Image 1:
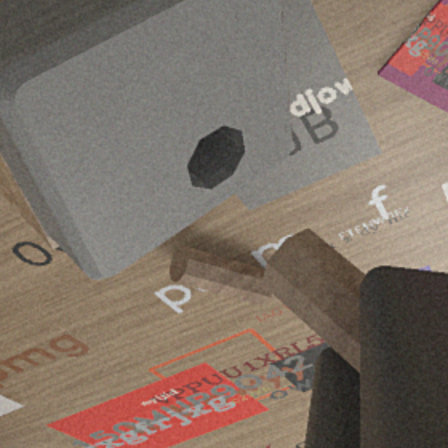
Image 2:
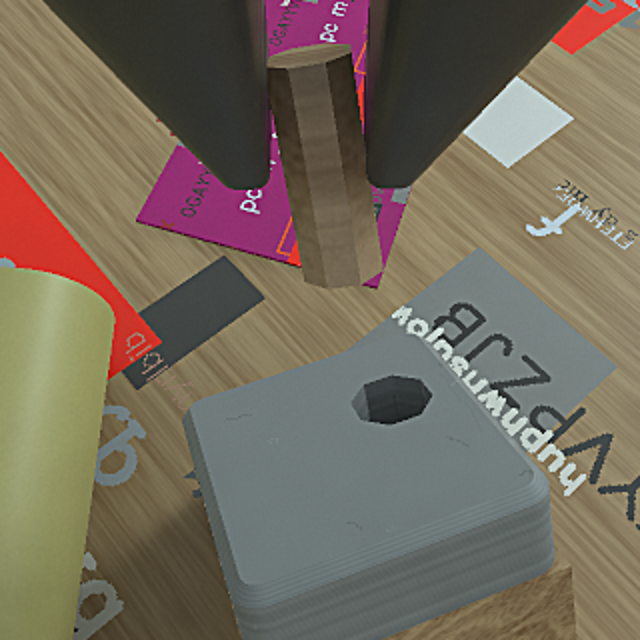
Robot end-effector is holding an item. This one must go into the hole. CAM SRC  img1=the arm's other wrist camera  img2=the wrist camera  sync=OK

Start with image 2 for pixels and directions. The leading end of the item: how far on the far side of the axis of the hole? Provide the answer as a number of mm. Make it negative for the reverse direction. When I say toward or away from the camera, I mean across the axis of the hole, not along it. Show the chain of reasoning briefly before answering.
Image 2: tip at (343, 268), hole at (391, 399)
Image 1: tip at (291, 259), hole at (217, 158)
Let g be the gap along the axis, d the offset away from image 2's camera, and s the offset to the right in image 2
s ≈ -3.2 mm
In image 2 it looks 16.8 mm out along the axis: 0.81 g + 0.59 d + 0.01 s = 16.8
In image 1 it looks 4.4 mm across the axis (down is positive): -0.74 d + 0.67 s = 4.4
Solving: g = 27.2 mm, d = -8.8 mm
Answer: -8.8
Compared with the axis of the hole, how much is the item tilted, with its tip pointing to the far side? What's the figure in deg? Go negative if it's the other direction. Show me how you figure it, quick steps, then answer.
If it were straight, the item would be seen about 63° from end-on
It's seen about 63° from end-on
Its rear end leans 63 - 63 = 0°
Answer: 0
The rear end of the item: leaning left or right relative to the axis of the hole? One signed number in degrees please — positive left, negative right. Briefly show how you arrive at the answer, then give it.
Tip at (343, 268)
20 mm back along its center line: (317, 115)
If it were straight, that would be at (314, 116)
The difference has a component of 3.2 px right
At about 8.66 px/mm, that's 3.2 / 8.66 = 0.4 mm
Its rear end leans asin(0.4 / 20) = 1° that way, so its tip points left
Answer: -1
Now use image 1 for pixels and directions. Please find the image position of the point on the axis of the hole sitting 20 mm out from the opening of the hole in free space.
(299, 225)
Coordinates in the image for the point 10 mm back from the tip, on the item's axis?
(342, 304)
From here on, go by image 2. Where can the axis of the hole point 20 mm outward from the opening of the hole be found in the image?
(370, 281)
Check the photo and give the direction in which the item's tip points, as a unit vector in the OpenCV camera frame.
[0.16, 0.90, 0.41]
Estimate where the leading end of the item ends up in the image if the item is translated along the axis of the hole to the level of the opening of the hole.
(376, 440)
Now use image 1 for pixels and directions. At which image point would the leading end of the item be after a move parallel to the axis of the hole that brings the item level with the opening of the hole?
(172, 158)
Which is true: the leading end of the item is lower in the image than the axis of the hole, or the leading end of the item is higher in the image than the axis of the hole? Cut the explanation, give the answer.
lower
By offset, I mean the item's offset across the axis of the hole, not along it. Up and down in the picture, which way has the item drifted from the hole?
Down
